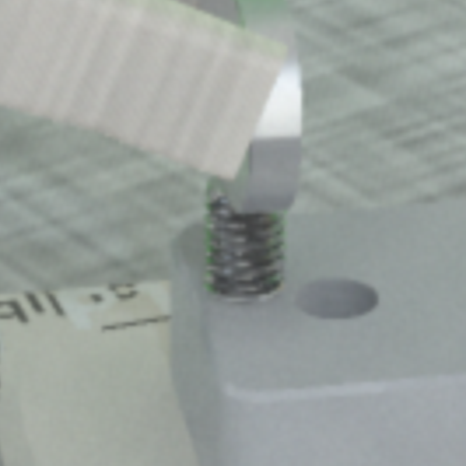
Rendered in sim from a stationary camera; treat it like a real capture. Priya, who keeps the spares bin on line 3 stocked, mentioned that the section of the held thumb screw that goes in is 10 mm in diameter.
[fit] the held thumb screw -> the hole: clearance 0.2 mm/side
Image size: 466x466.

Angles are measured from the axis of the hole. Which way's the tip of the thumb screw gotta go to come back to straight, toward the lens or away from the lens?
Away

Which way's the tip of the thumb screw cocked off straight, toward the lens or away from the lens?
Toward

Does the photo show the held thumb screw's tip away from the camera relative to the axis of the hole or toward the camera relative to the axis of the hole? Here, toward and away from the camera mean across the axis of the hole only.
away
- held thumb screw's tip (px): [245, 288]
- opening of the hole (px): [336, 298]
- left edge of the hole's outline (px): [293, 298]
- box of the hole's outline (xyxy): [293, 278, 378, 319]
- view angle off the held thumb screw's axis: 68°
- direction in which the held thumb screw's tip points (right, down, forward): [-0.02, 0.98, 0.22]
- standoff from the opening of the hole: 0.6 mm
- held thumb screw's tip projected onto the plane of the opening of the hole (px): [244, 292]
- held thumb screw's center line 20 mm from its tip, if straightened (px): [246, 138]
